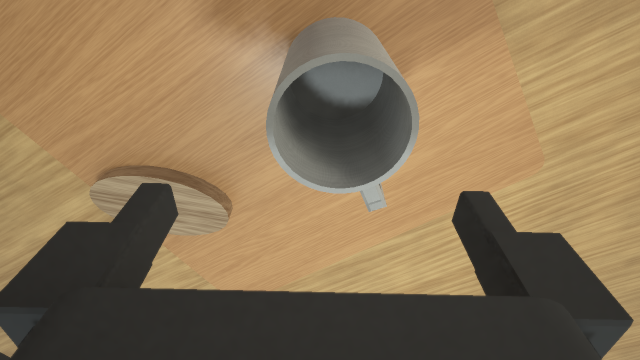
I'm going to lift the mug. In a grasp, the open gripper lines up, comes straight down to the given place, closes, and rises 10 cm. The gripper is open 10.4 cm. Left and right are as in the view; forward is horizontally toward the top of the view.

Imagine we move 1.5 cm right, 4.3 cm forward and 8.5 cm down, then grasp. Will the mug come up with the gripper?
No.

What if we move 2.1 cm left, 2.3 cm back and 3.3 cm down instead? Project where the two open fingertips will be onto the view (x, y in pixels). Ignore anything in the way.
(167, 196) and (379, 201)

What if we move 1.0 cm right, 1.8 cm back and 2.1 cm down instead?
(223, 204) and (453, 210)

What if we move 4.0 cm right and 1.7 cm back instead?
(285, 235) and (545, 241)

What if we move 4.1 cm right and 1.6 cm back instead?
(289, 232) and (551, 238)

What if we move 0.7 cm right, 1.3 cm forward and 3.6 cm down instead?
(214, 127) and (451, 133)

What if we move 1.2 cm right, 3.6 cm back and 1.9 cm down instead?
(232, 236) and (451, 241)

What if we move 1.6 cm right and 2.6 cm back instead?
(228, 251) and (479, 257)

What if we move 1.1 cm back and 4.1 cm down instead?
(210, 168) and (423, 173)
